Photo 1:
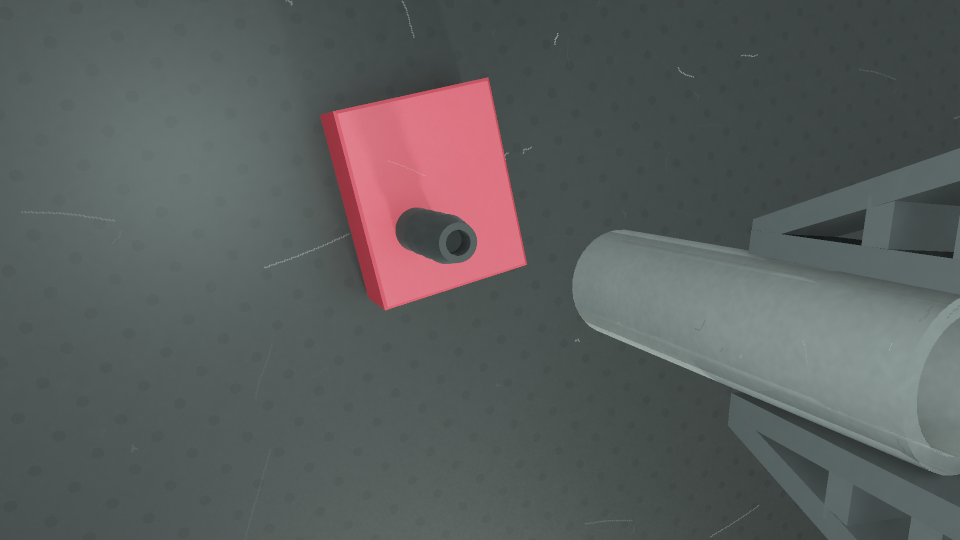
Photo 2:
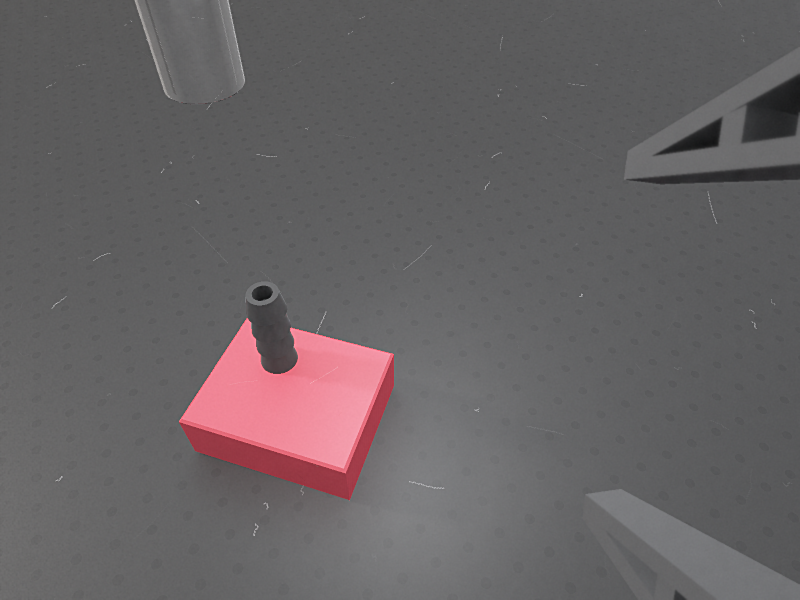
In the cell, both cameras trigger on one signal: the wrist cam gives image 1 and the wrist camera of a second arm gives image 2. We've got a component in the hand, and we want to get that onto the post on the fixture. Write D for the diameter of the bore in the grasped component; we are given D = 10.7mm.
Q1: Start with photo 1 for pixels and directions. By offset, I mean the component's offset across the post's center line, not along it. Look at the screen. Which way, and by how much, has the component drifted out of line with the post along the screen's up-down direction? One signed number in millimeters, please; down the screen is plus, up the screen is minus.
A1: -1.3 mm
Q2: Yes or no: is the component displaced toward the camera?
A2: No
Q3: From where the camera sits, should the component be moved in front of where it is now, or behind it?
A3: in front
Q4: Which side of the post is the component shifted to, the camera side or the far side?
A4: The far side, 0.9 mm.
